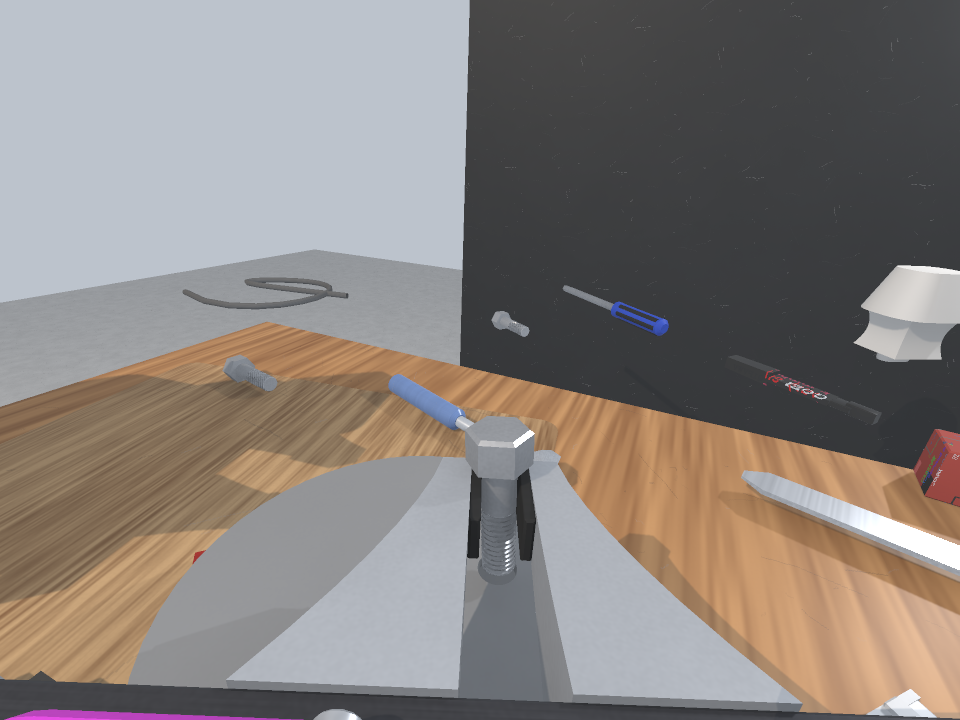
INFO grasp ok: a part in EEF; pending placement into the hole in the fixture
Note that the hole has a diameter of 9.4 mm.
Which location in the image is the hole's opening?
(497, 568)
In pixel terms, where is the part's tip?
(498, 563)
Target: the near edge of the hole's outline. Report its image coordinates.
(495, 584)
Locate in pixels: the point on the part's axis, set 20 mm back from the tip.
(499, 490)
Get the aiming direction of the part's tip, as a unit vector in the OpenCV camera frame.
[0.01, 0.95, 0.32]
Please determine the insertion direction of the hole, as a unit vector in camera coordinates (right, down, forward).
[-0.05, 0.92, 0.40]
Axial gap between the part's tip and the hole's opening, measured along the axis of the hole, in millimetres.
3.6 mm
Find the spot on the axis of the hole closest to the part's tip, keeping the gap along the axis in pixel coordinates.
(498, 556)
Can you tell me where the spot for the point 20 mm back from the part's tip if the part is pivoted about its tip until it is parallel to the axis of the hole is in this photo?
(504, 494)
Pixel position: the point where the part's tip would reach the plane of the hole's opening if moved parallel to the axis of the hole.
(497, 575)
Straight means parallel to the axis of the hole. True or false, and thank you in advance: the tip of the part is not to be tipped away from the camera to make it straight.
False
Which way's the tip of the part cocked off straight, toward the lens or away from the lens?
Toward
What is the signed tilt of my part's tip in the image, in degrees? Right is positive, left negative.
3.4°
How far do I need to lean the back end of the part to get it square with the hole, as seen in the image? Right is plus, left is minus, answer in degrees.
3.4°
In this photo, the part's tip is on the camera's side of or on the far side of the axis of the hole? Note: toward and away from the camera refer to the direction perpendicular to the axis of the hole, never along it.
camera's side
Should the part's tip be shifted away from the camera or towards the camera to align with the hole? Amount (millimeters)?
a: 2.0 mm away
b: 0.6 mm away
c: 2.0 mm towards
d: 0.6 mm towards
a
